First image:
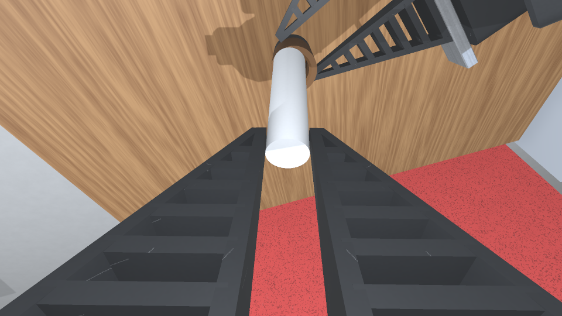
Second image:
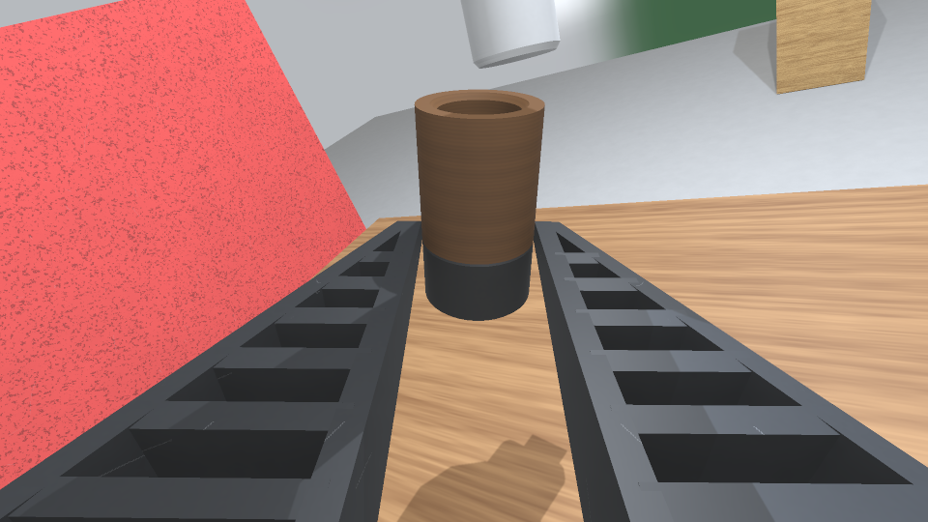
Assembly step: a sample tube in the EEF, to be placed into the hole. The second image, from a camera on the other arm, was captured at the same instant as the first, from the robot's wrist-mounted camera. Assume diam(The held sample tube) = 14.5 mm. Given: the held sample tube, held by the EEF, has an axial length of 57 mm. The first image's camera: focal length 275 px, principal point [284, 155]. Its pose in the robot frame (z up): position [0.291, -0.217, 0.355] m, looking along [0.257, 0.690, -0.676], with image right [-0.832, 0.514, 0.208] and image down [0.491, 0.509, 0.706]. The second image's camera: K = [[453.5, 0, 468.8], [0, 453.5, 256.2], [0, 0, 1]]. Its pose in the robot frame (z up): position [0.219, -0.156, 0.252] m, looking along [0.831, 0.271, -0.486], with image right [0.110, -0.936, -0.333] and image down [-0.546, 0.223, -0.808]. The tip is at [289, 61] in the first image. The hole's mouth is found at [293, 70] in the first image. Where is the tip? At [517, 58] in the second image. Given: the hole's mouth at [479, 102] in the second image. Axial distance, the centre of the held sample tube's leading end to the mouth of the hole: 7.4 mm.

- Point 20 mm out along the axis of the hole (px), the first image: [294, 82]
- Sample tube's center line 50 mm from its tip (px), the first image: [287, 138]
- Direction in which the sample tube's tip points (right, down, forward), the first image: [0.02, -0.75, 0.66]
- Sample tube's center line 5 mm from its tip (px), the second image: [511, 26]
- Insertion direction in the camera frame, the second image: [0.00, 0.86, 0.52]
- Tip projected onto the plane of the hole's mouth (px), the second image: [514, 105]
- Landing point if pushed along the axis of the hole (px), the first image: [289, 57]
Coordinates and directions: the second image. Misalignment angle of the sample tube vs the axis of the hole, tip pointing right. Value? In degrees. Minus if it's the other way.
14
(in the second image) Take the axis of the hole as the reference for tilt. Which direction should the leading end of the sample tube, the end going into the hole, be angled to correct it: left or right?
left
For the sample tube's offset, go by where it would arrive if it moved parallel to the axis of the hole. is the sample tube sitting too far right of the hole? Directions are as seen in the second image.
yes
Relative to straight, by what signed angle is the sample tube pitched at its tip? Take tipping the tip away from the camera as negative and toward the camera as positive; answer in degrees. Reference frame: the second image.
+11°
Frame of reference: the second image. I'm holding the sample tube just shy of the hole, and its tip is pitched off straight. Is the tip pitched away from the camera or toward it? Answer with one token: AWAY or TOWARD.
TOWARD
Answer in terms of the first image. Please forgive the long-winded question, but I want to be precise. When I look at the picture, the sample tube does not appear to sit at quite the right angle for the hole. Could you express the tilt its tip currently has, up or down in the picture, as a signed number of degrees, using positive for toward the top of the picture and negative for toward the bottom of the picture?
+18°
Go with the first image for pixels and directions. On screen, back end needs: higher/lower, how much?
Higher, 18°
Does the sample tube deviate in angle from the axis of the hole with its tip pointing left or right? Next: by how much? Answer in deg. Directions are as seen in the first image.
Right, 1°
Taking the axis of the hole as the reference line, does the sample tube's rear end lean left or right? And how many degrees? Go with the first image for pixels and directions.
Left, 1°
